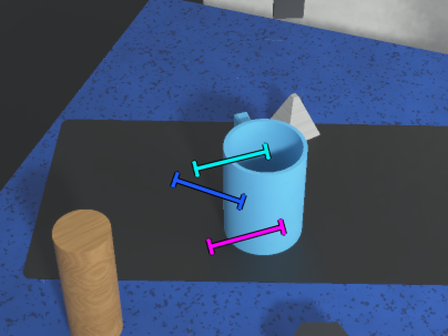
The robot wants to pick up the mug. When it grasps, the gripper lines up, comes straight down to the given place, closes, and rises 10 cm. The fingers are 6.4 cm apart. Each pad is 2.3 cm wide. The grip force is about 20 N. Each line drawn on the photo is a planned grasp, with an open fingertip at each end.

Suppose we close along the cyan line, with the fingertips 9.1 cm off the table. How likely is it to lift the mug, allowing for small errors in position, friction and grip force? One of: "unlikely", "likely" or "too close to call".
likely
